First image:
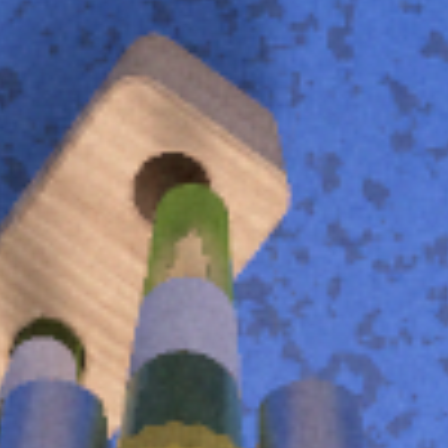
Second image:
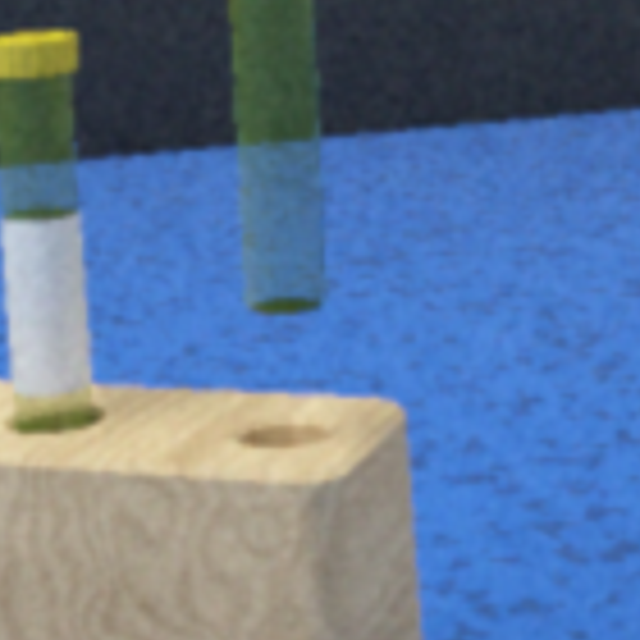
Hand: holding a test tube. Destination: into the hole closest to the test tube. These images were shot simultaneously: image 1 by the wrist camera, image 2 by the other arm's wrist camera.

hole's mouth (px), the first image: (171, 192)
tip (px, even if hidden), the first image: (192, 219)
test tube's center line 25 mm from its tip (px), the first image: (189, 261)
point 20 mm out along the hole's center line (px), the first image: (166, 222)
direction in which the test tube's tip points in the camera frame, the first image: [-0.01, -0.24, 0.97]
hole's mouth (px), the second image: (285, 431)
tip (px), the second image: (286, 306)
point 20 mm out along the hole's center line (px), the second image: (275, 297)
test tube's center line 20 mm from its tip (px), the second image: (279, 171)
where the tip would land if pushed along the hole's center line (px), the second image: (295, 438)
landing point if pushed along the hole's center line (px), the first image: (194, 189)
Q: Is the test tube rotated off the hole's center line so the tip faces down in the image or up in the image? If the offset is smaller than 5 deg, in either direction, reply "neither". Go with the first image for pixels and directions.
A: neither
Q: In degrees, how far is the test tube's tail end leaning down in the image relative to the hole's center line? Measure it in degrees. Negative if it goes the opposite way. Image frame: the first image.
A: -1
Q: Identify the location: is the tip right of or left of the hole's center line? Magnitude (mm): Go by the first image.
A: 4 mm right
